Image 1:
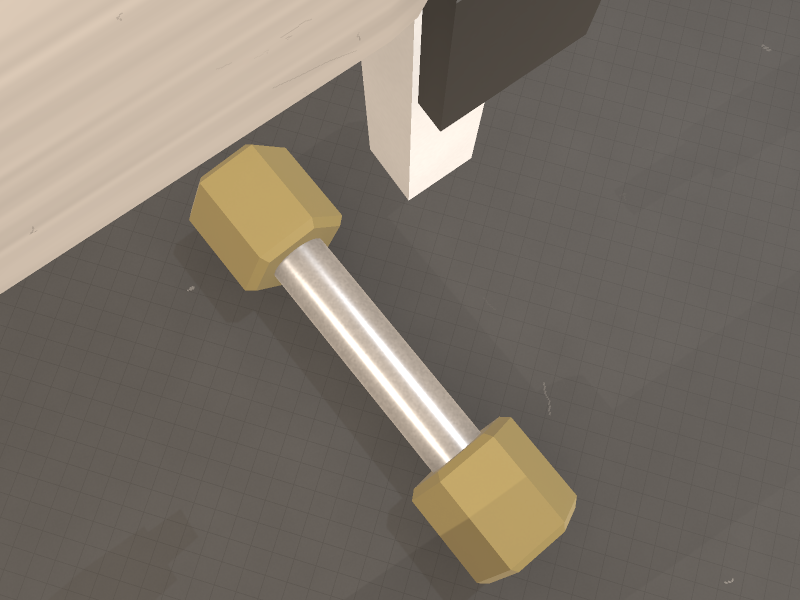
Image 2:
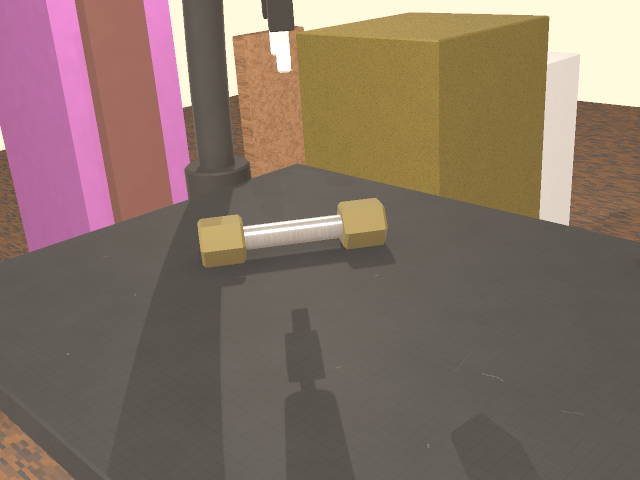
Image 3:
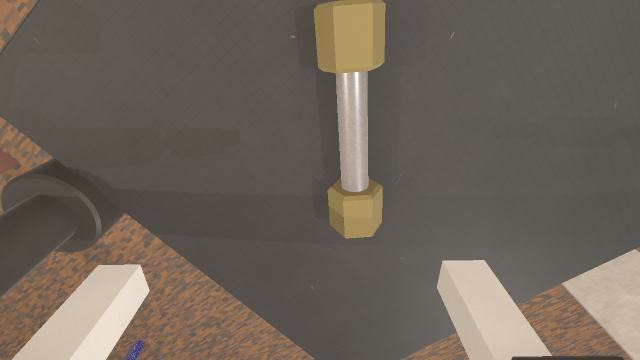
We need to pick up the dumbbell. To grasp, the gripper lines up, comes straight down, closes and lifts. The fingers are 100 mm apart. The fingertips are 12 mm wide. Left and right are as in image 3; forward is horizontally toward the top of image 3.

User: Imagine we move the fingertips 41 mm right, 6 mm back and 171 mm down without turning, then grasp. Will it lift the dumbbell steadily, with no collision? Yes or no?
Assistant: Yes

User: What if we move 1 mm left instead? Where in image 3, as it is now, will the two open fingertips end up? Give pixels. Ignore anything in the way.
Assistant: (146, 273) and (435, 270)

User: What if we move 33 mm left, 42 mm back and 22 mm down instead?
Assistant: (122, 308) and (335, 305)

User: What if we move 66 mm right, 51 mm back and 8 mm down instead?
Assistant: (333, 346) and (559, 343)

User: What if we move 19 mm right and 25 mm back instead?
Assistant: (215, 323) and (476, 320)
